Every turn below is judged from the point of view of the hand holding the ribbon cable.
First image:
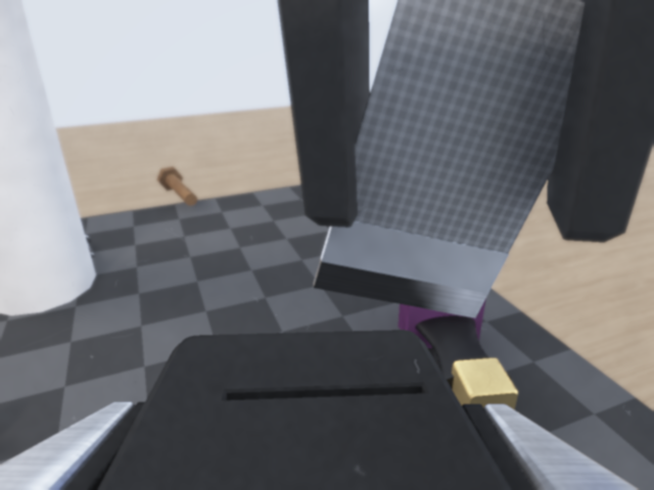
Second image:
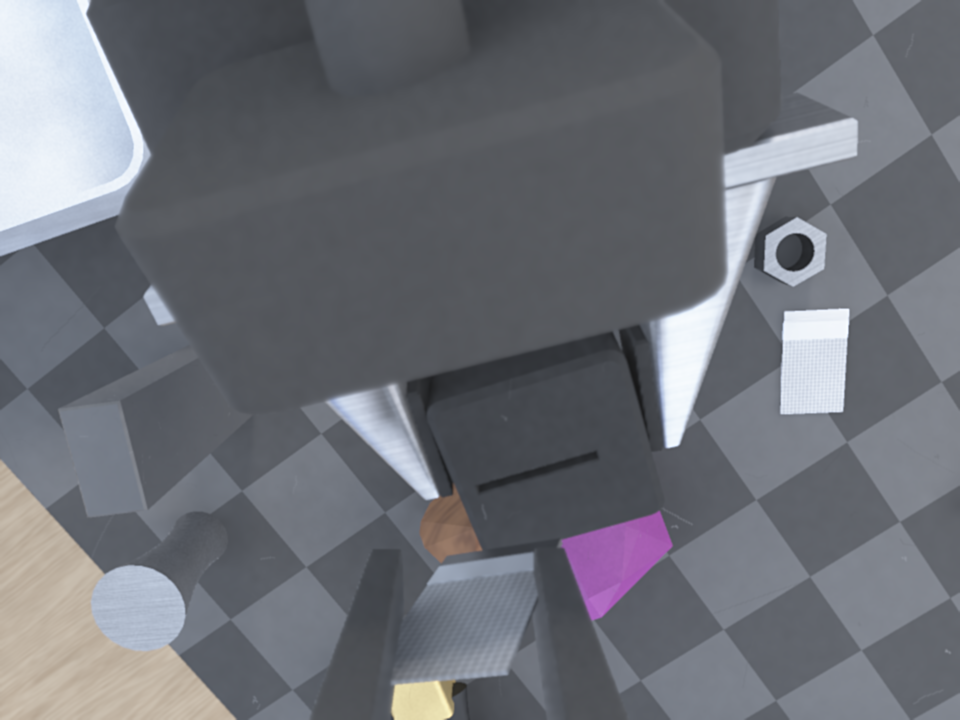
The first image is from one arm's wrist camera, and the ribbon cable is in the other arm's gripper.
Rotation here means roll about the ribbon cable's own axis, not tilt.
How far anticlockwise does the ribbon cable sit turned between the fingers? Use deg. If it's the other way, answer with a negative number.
18
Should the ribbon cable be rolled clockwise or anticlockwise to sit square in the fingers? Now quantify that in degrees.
Clockwise, 18°
